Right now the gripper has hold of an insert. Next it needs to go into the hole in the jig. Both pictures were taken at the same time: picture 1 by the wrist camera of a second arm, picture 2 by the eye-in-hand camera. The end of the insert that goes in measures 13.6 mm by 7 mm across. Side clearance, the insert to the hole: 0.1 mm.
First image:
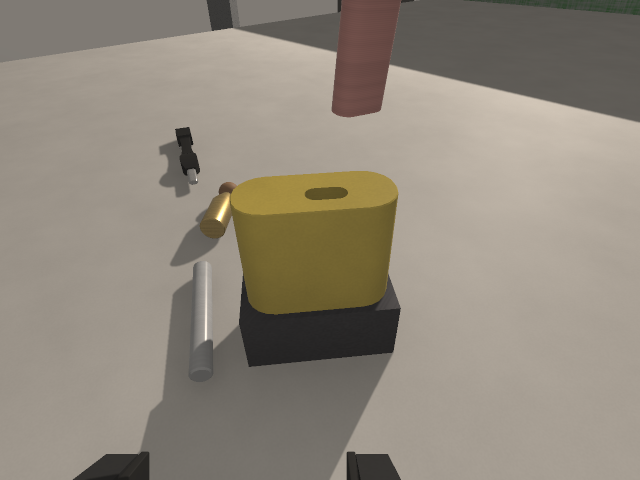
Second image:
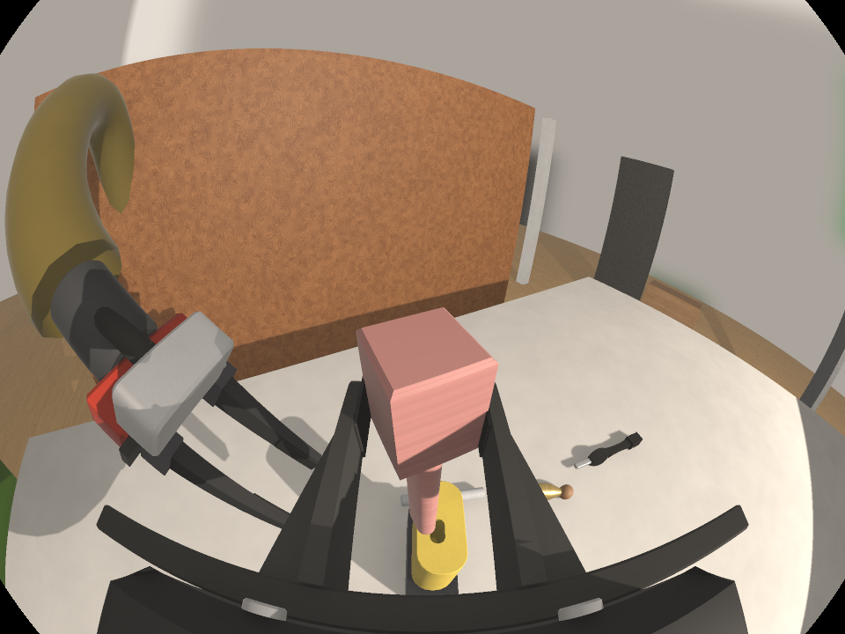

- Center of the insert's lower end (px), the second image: [422, 519]
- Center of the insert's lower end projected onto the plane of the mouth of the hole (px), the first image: [352, 208]
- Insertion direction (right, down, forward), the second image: [-0.08, 0.87, 0.48]
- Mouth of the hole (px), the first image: [326, 193]
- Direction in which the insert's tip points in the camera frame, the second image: [0.00, 0.83, 0.55]
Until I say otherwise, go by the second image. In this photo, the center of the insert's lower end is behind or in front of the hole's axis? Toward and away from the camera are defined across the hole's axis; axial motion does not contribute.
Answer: In front
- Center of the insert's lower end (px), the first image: [356, 109]
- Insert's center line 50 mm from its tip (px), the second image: [422, 460]
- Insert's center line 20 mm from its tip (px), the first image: [369, 18]
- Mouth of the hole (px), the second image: [437, 530]
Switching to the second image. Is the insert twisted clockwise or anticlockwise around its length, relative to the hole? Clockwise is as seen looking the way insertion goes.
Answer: Anticlockwise
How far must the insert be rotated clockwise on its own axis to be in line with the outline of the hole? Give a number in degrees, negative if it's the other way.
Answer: 25
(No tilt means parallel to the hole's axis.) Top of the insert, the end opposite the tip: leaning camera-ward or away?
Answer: Camera-ward
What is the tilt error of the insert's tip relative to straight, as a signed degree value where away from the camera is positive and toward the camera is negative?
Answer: +6°
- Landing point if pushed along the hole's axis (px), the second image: [417, 542]
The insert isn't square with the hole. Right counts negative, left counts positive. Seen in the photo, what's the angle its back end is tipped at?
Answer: 3°
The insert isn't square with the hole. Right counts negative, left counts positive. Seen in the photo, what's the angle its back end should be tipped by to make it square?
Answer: -3°
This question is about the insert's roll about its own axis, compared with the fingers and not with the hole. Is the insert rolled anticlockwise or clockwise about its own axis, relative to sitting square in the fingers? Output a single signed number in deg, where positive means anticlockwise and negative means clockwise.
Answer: 25
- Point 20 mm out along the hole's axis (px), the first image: [325, 132]
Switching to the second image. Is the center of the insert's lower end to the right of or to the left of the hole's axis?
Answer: Left
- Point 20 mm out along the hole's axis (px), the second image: [442, 514]
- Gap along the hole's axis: 0.0294 m
